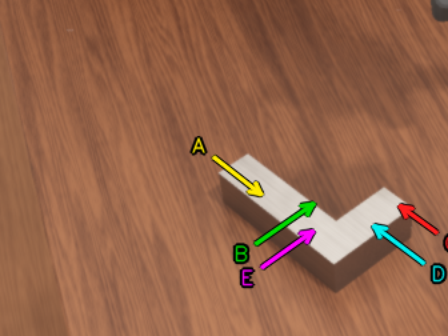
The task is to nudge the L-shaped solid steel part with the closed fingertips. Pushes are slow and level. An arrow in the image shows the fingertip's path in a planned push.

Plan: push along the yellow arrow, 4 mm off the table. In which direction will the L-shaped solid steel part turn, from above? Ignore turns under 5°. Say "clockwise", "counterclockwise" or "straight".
straight
